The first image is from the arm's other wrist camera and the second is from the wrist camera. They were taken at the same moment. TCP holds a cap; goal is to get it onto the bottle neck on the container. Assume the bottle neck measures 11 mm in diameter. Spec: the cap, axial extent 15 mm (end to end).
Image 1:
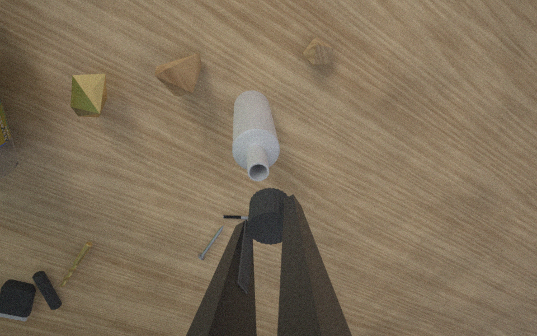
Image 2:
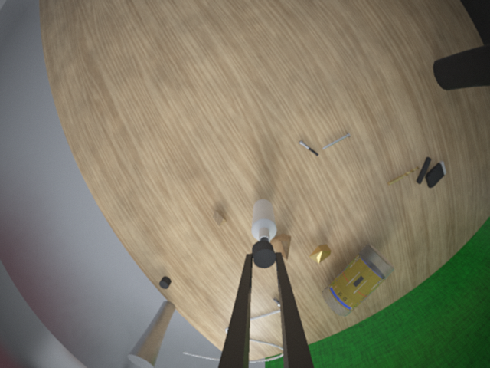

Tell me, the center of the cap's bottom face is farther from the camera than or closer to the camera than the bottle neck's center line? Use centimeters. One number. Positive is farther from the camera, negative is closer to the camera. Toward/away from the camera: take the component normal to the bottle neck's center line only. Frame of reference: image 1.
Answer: 0.30
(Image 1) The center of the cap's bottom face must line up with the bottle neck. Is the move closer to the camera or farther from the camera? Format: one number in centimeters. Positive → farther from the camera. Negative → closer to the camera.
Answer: -0.30
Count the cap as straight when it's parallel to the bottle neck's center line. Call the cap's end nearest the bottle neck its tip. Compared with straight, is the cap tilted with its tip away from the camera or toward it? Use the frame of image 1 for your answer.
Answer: It's tilted with its tip toward the camera.
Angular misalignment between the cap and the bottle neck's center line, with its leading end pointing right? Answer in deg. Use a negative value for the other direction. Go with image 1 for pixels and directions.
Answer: 5
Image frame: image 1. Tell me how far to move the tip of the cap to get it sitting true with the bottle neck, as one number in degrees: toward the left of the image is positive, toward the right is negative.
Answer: 5°
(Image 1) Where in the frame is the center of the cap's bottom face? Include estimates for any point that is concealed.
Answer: [270, 204]
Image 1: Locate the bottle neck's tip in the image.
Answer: [258, 172]
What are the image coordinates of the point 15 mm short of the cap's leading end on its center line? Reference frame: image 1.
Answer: [270, 228]
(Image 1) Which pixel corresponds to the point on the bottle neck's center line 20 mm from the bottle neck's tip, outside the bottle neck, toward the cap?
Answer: [260, 195]
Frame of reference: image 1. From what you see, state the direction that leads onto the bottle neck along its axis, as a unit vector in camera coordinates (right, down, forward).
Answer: [-0.08, -0.51, 0.85]
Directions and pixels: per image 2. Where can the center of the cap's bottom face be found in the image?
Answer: [262, 249]
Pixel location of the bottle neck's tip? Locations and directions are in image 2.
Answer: [264, 240]
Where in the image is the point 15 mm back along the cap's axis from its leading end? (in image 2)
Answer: [264, 258]
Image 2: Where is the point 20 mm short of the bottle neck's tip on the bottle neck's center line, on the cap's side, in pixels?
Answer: [264, 251]
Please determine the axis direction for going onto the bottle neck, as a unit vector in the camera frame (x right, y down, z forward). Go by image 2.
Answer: [0.05, -0.23, 0.97]
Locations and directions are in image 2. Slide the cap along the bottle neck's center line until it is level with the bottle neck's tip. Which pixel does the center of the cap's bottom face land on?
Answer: [262, 237]
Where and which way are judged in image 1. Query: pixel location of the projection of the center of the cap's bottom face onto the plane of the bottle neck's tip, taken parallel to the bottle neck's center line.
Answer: [266, 176]
